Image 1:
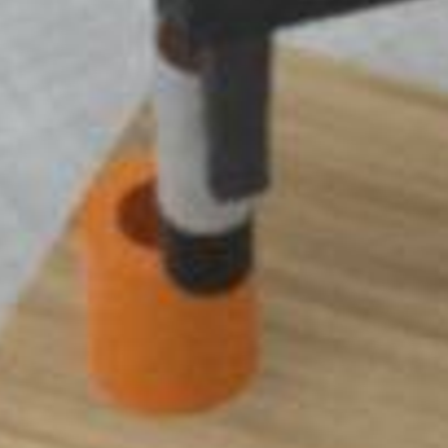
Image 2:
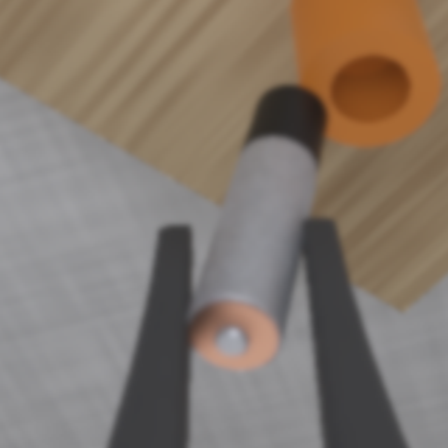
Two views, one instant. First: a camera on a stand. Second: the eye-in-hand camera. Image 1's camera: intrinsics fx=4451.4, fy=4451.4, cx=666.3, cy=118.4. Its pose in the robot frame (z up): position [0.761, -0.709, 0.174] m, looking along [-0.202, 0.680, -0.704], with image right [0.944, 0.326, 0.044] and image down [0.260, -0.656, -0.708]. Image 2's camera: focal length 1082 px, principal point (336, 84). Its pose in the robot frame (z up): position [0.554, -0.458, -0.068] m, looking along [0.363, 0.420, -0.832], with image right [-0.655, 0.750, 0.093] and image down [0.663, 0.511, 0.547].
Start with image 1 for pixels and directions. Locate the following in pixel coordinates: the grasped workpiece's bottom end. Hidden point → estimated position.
(208, 259)

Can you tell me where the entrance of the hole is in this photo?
(166, 213)

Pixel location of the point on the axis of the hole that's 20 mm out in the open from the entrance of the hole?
(160, 88)

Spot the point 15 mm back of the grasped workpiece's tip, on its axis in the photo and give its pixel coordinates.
(206, 187)

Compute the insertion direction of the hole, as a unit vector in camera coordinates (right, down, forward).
[-0.04, 0.71, 0.70]

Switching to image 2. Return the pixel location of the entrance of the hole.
(370, 89)

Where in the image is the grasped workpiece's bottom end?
(292, 114)

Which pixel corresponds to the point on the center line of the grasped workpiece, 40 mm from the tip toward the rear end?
(240, 310)

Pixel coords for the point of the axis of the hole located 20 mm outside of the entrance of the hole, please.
(389, 176)

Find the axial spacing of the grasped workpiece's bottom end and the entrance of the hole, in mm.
3 mm

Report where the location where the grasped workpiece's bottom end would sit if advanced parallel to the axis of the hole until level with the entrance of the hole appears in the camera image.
(290, 101)

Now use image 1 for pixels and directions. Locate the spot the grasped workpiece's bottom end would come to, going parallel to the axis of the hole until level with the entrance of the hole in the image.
(209, 279)

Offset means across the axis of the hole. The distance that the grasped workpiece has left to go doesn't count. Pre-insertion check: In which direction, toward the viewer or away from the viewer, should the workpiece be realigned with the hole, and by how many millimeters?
Away from the viewer, 11 mm

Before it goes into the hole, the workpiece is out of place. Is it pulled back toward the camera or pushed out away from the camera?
Pulled back

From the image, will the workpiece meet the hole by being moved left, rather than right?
Yes

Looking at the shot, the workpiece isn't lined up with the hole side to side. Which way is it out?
Right

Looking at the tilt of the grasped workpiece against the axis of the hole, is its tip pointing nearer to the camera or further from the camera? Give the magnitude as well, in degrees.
Further, 12 degrees
